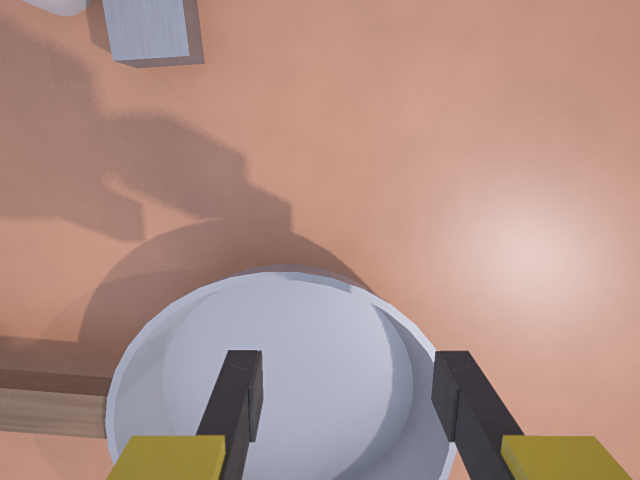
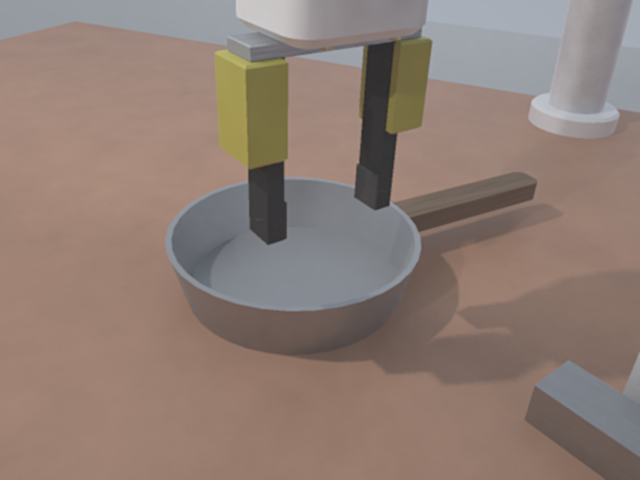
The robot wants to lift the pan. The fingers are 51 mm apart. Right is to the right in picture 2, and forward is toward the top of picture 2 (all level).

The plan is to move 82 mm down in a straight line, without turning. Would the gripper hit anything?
Yes
